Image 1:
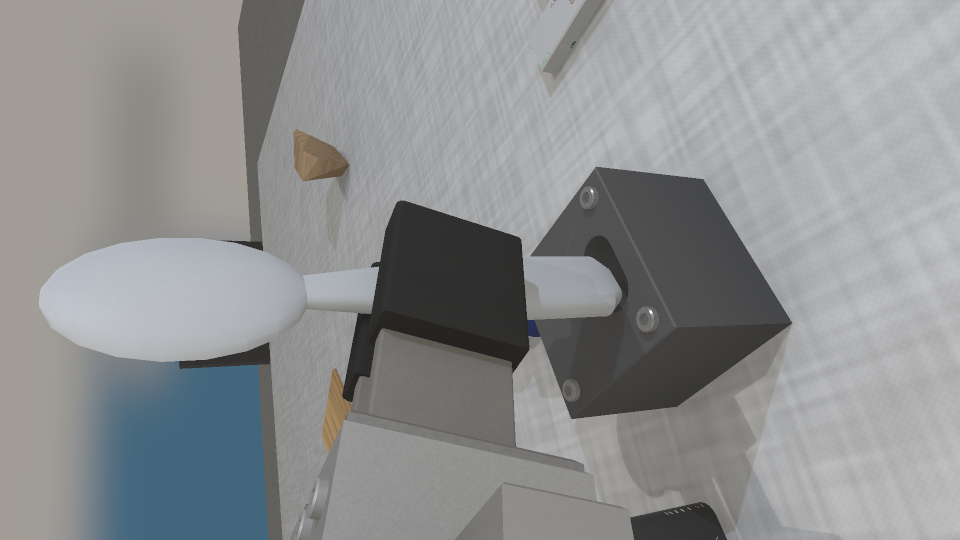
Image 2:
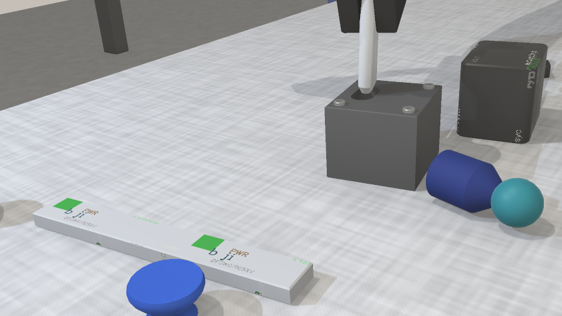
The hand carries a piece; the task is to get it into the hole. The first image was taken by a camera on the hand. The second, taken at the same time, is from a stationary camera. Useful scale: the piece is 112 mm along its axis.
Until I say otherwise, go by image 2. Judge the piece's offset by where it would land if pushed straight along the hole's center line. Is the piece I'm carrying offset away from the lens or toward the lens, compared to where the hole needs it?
It's offset away from the lens.
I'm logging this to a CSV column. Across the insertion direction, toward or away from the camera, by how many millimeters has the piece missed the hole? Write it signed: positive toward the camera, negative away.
-3.7
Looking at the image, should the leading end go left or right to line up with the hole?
left
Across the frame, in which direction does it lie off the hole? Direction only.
right
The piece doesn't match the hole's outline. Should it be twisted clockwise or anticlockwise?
clockwise
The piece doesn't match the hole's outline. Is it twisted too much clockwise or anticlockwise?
anticlockwise
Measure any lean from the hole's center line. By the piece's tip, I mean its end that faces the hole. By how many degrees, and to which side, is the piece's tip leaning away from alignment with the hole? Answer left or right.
2 degrees, left
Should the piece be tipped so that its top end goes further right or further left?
left
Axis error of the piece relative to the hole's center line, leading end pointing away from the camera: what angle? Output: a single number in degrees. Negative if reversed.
1
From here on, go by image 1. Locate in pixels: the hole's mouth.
[605, 273]
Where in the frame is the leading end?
[611, 285]
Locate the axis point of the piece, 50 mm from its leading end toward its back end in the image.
[411, 289]
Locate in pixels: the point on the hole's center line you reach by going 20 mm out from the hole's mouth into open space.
[534, 272]
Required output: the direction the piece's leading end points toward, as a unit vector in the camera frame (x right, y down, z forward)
[0.89, -0.01, 0.45]
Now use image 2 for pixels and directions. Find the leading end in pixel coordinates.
[367, 90]
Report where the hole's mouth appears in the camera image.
[365, 93]
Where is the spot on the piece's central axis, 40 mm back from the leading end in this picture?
[369, 10]
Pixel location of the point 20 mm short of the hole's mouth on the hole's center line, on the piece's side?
[365, 54]
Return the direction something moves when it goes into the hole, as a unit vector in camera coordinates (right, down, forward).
[0.06, 0.90, 0.42]
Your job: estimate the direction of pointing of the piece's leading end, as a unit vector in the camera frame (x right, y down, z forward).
[0.03, 0.90, 0.44]
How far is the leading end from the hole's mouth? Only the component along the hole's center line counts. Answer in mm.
0.2 mm
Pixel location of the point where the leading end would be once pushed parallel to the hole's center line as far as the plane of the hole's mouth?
[367, 90]
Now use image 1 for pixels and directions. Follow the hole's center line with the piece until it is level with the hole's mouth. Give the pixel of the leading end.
[611, 285]
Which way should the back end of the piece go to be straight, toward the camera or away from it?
Toward the camera, by 2°.
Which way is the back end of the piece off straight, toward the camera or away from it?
Away from the camera, by 2°.
